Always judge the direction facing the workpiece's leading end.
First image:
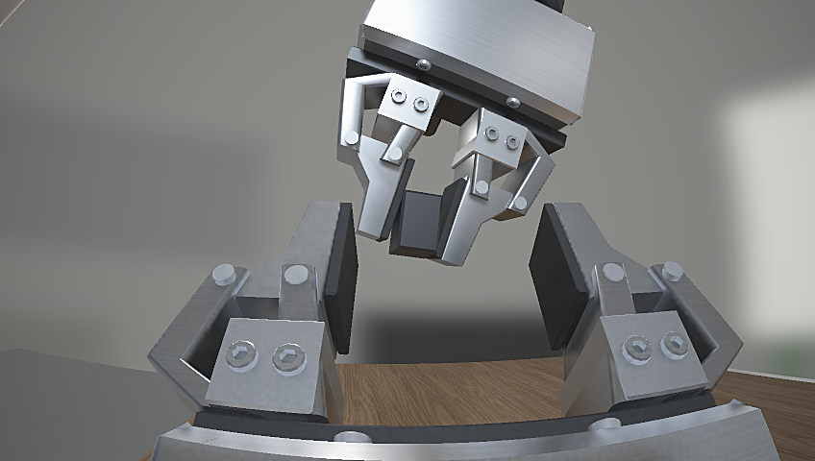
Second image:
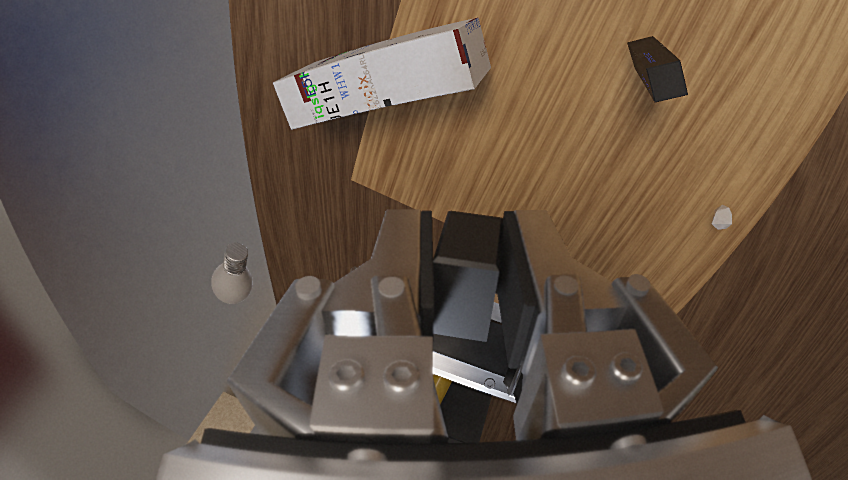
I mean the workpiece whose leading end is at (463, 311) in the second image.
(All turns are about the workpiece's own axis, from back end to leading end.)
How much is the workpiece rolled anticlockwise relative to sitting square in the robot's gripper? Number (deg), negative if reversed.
12
